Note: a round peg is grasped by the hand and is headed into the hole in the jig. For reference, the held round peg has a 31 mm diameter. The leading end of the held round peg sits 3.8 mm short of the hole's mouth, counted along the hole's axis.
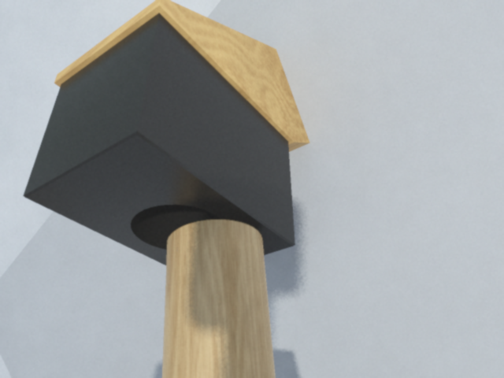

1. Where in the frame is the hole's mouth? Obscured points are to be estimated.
(179, 229)
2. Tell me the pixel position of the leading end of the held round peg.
(215, 243)
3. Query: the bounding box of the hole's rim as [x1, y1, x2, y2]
[130, 204, 226, 251]
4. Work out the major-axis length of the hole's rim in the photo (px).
96
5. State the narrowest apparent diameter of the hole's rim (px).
46
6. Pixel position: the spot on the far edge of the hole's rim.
(179, 251)
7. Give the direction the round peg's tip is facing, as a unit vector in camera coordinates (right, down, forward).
[-0.07, -0.82, 0.56]
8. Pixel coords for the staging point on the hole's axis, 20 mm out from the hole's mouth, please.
(173, 288)
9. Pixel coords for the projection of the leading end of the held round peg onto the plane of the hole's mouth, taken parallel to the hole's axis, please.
(215, 233)
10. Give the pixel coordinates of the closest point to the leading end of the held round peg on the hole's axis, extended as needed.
(178, 240)
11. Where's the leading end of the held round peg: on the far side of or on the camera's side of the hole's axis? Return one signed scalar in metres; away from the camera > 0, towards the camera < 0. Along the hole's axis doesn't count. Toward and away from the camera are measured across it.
+0.0008
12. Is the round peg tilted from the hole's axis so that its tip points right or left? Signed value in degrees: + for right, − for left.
-4
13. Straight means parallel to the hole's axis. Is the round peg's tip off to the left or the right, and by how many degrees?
The left, 4°
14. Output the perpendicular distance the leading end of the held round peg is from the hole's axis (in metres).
0.0120
